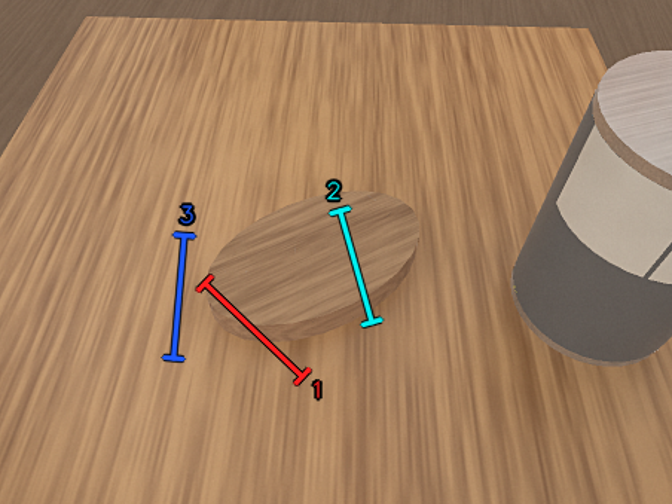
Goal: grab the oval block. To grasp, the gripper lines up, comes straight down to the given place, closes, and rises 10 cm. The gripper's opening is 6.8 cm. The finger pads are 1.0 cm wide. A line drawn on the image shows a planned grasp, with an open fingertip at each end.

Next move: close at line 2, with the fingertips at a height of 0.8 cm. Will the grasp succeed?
No.
